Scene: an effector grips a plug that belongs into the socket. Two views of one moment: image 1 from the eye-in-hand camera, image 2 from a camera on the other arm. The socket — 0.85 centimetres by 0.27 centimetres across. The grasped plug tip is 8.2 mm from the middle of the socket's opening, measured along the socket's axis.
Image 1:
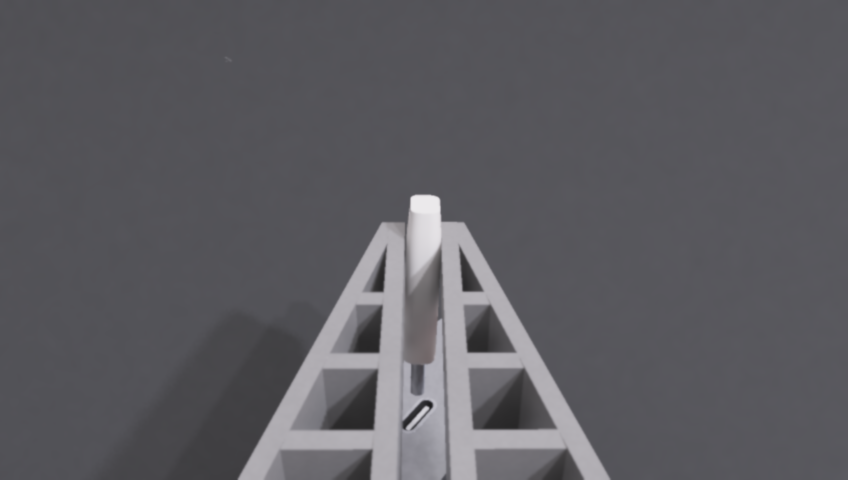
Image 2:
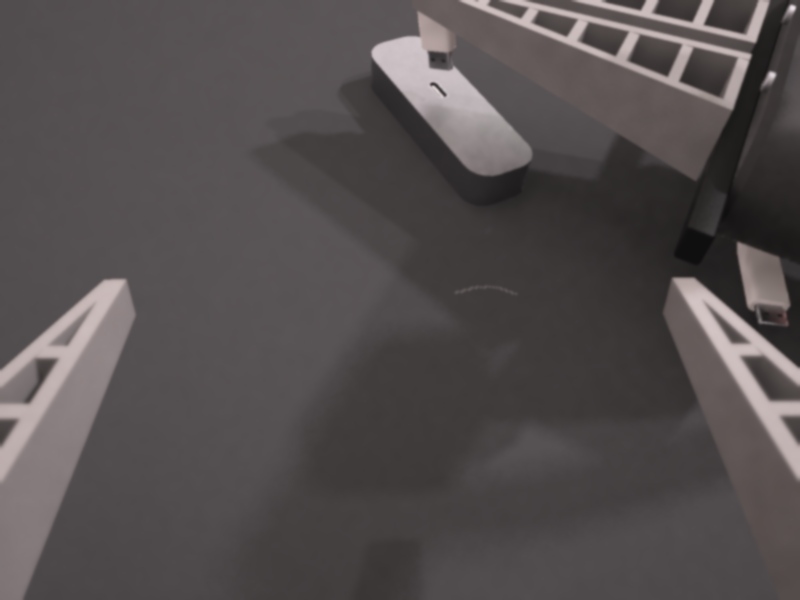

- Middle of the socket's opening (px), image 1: (417,415)
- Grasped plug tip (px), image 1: (417,384)
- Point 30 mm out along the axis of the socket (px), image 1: (416,289)
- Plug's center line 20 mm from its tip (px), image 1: (421,282)
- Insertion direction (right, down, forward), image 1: [0.00, 0.81, 0.59]
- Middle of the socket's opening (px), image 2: (438,89)
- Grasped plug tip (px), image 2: (440,68)
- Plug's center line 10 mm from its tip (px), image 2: (438,38)
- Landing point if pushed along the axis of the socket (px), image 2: (438,89)
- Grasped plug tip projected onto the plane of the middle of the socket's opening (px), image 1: (417,415)
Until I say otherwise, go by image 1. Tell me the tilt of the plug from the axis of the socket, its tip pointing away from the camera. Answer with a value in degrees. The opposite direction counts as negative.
-13.8
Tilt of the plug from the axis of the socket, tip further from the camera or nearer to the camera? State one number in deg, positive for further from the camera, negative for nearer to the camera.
-13.8
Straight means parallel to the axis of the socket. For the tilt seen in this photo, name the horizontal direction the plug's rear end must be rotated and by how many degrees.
Left, 2.6°
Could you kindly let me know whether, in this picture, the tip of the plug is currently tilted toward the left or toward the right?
The tip is tilted toward the left.
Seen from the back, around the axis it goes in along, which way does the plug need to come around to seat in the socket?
Clockwise
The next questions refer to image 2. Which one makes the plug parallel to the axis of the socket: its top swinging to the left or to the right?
Right
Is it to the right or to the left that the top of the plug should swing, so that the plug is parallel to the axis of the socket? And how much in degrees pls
12.1° right
